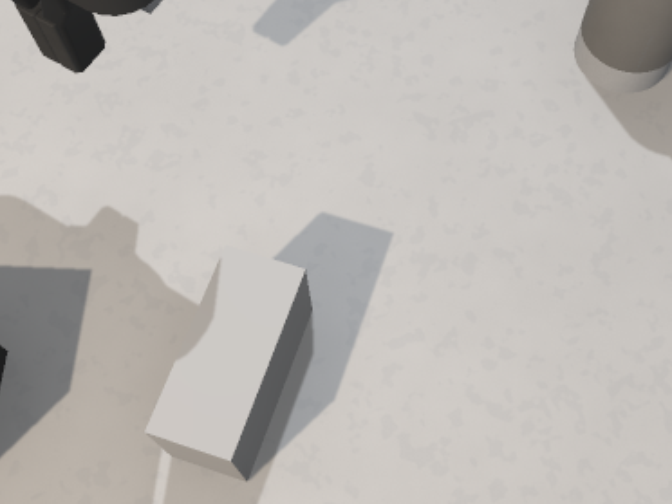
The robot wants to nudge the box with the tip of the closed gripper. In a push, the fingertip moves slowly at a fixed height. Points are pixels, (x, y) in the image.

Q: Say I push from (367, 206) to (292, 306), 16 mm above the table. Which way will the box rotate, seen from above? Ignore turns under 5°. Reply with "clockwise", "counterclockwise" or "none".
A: none
